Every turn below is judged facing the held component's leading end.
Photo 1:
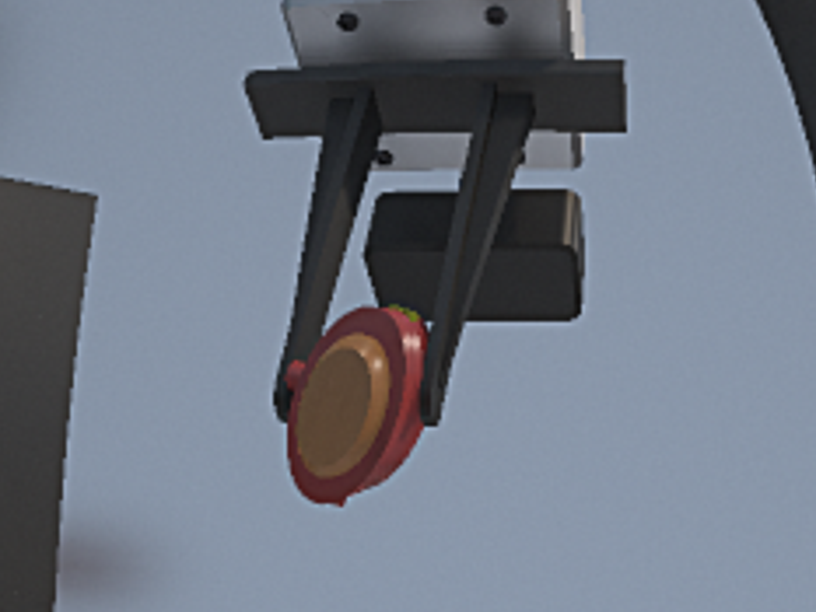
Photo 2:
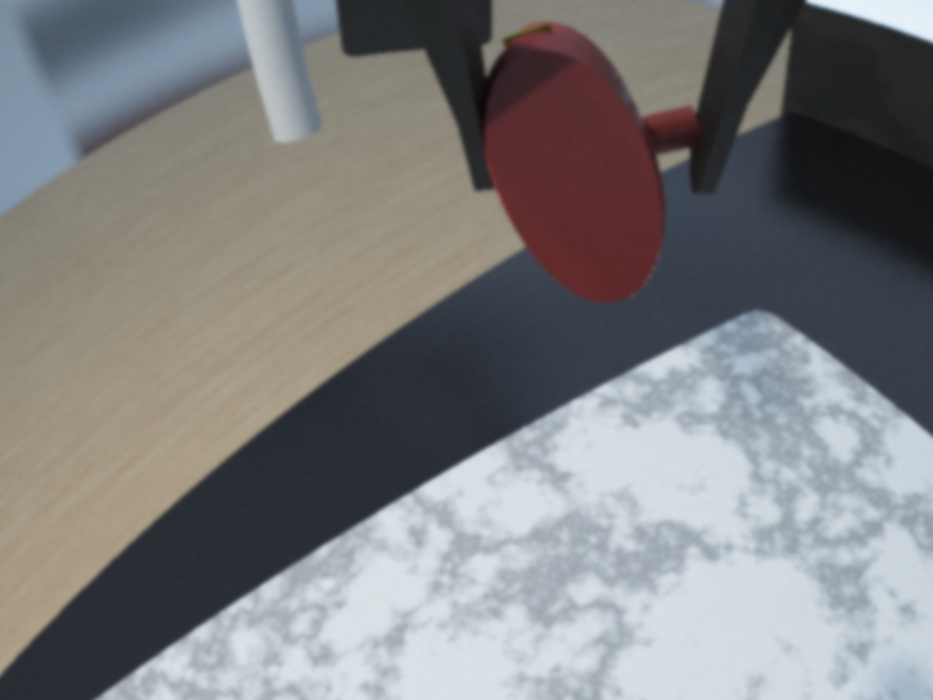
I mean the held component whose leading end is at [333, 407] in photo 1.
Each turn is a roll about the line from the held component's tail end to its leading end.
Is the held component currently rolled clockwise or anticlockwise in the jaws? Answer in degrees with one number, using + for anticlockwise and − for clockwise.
-18
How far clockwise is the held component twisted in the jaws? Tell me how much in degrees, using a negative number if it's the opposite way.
18
